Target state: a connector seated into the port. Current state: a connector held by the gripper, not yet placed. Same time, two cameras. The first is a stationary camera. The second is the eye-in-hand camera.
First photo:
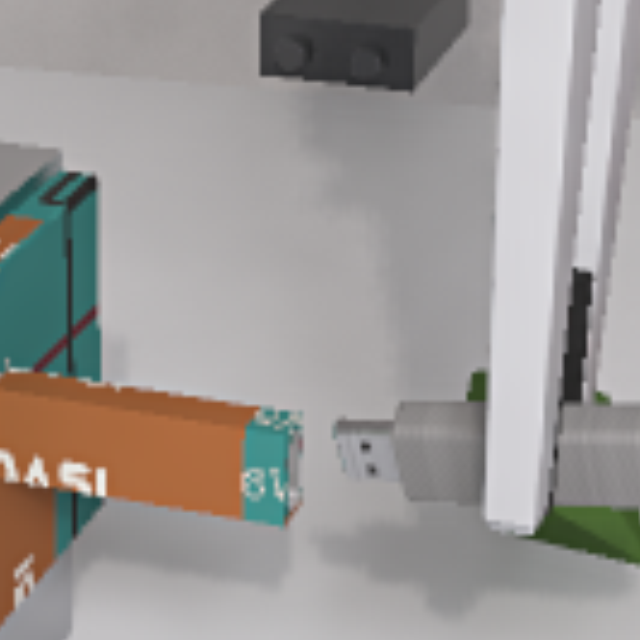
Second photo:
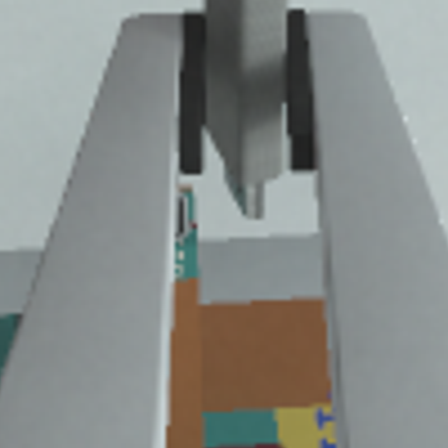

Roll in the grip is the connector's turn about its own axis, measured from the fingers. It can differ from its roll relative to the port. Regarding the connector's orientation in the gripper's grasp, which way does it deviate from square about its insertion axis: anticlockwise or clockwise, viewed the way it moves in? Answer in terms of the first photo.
Anticlockwise

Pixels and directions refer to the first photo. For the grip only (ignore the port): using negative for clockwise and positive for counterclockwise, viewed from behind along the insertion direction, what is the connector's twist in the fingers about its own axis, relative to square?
22°

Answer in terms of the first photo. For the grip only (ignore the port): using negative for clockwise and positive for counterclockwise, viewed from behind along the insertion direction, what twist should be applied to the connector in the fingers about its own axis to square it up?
-22°

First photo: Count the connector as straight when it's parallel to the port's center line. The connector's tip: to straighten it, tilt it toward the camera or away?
Toward, by 4°.

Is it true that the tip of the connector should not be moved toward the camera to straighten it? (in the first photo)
No

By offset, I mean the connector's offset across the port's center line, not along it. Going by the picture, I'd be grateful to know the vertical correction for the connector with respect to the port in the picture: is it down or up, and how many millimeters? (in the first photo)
Down, 3.2 mm

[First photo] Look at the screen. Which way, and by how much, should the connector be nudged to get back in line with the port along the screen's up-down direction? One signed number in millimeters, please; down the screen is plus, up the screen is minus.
+3.2 mm

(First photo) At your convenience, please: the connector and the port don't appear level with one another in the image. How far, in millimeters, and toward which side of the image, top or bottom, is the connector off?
Toward the top, 3.2 mm

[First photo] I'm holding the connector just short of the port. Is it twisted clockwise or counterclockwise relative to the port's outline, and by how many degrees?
Counterclockwise, 18 degrees.

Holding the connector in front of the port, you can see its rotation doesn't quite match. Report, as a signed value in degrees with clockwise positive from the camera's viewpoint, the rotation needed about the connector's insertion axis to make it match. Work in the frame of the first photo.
+18 degrees

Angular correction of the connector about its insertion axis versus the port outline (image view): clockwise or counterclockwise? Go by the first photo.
clockwise

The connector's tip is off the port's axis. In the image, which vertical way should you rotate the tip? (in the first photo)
Up

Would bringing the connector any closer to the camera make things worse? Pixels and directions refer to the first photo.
Yes

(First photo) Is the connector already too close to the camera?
Yes

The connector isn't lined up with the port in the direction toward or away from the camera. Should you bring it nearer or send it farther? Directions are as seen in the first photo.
Farther
